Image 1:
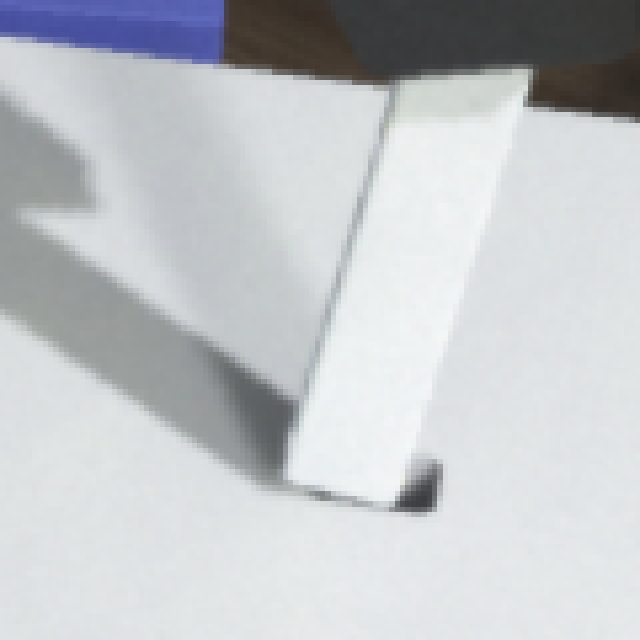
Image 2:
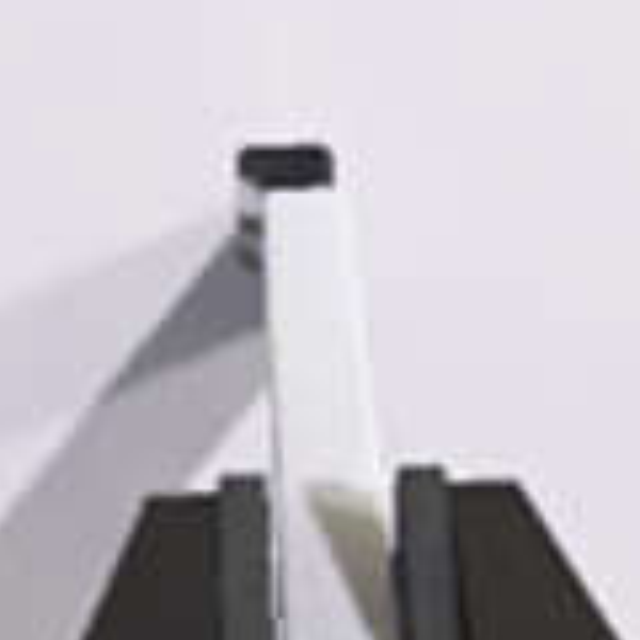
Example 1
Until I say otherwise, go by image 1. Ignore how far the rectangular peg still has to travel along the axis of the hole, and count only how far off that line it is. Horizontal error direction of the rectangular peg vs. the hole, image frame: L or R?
L
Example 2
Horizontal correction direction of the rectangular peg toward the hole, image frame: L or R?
R
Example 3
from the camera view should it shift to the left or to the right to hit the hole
to the right
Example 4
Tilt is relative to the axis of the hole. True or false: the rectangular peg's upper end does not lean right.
false
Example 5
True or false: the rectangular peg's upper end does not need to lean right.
true
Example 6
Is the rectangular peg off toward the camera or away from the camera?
toward the camera
